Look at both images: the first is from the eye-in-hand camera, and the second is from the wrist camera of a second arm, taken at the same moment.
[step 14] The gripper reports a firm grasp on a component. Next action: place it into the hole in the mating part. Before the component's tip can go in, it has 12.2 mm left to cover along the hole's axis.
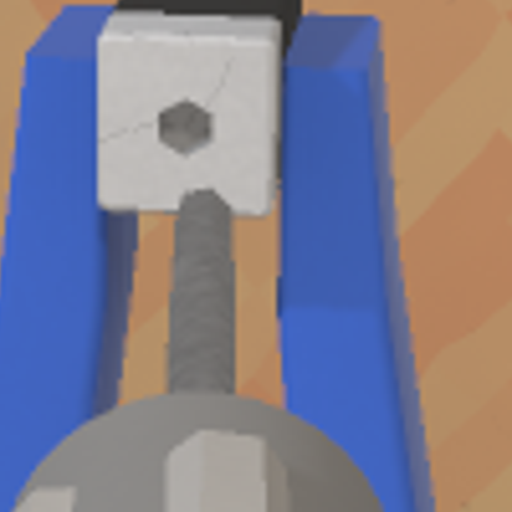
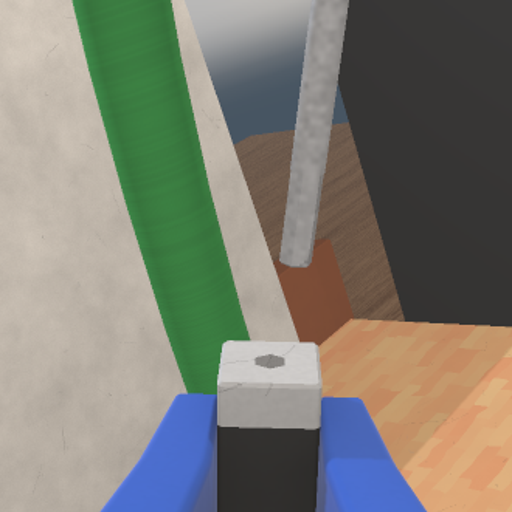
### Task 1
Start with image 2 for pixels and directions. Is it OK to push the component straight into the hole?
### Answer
Not yet. Tilt the component's tail end 5° left and 2° closer to the camera, pivoting on its leading end. Turn it 15° counterclockwise, as seen from its tail end. Move the component 2.4 mm left and 1.5 mm farther from the camera. Then slide it straight in.

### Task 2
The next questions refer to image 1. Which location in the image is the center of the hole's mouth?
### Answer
(185, 127)

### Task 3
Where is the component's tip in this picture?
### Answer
(203, 213)

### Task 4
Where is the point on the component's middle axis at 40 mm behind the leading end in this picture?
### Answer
(200, 455)

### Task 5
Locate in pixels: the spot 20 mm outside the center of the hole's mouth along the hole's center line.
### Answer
(149, 229)

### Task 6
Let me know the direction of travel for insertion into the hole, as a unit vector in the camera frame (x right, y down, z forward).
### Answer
[0.08, -0.37, 0.92]

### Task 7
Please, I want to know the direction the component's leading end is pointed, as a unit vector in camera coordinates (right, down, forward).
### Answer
[-0.02, -0.34, 0.94]

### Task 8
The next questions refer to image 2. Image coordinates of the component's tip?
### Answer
(295, 263)

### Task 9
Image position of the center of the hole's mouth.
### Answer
(270, 361)

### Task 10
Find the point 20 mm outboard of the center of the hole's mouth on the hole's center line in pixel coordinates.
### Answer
(274, 188)

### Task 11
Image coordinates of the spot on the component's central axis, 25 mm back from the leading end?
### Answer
(327, 17)

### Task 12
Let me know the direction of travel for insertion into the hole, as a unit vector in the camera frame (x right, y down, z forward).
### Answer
[-0.03, 0.92, 0.39]

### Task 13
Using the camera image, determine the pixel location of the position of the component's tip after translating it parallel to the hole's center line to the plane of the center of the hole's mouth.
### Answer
(291, 367)

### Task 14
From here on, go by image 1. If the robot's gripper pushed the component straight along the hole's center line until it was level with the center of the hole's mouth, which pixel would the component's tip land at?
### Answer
(222, 152)
